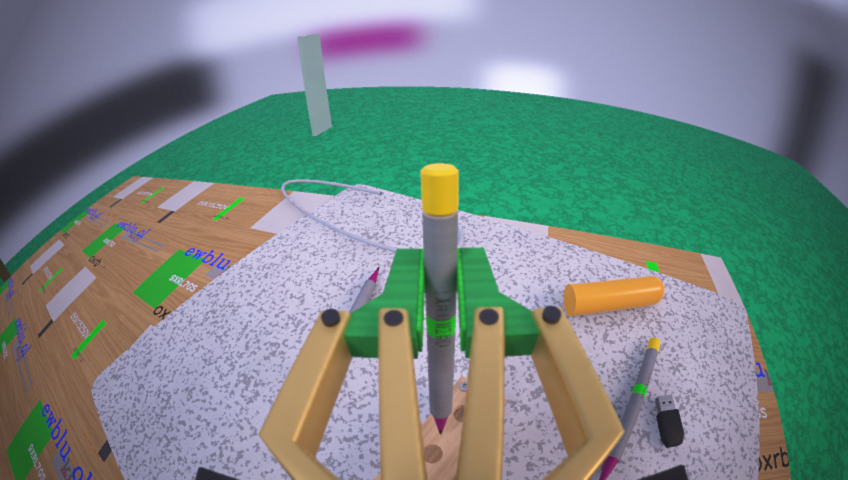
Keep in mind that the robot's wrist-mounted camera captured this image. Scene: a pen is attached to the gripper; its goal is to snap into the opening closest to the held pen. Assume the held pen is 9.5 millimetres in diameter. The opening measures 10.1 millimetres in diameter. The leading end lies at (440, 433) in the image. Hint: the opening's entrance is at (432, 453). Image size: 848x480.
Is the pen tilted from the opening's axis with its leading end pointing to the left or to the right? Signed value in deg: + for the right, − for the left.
-1

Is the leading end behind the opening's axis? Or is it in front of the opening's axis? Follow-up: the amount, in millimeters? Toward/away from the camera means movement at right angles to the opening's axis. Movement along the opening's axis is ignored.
Behind, 8.1 mm

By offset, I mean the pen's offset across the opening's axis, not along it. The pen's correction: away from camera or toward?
Toward the camera.

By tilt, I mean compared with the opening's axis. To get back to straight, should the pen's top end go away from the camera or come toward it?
Toward

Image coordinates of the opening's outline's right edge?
(442, 453)

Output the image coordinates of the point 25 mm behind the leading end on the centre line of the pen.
(440, 404)

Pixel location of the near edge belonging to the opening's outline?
(432, 463)

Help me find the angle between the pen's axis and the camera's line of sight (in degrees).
30°

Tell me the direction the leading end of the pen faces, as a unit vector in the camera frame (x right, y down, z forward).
[0.03, 0.89, 0.45]

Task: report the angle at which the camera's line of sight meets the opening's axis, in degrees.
17°

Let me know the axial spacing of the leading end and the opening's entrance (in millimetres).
6.9 mm

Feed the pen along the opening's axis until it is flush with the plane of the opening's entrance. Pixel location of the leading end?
(440, 438)

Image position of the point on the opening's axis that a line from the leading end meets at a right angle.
(431, 449)
